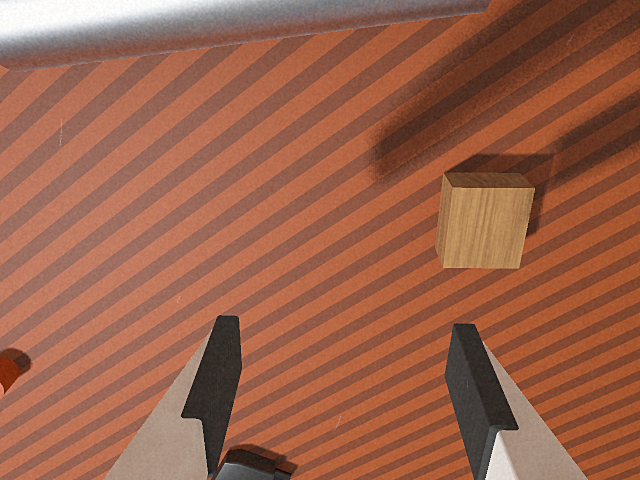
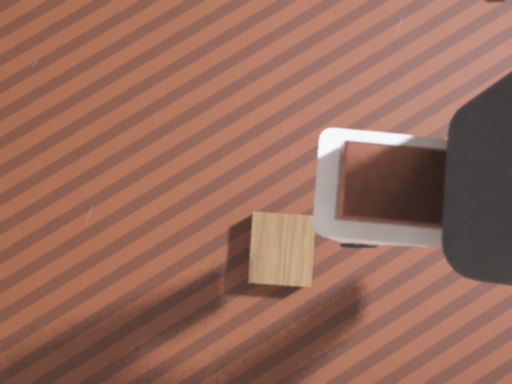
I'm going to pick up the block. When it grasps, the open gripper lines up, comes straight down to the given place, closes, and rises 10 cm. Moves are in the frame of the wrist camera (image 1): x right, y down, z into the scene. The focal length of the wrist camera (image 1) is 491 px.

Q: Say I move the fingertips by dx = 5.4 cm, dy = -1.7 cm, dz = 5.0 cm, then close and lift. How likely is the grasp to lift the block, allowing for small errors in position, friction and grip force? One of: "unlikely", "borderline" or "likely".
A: borderline

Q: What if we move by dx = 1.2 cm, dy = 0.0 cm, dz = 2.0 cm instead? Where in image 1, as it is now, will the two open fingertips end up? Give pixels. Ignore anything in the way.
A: (289, 329) and (470, 336)

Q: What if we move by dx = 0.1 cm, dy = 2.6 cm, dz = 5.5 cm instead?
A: (265, 381) and (412, 386)

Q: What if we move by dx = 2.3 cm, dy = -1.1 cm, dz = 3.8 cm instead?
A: (322, 290) and (484, 295)

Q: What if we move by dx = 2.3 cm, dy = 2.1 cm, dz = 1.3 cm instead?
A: (324, 403) and (513, 410)

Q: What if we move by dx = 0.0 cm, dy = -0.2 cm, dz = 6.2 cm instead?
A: (265, 305) and (407, 310)

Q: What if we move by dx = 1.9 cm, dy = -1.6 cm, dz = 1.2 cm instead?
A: (310, 282) and (500, 289)
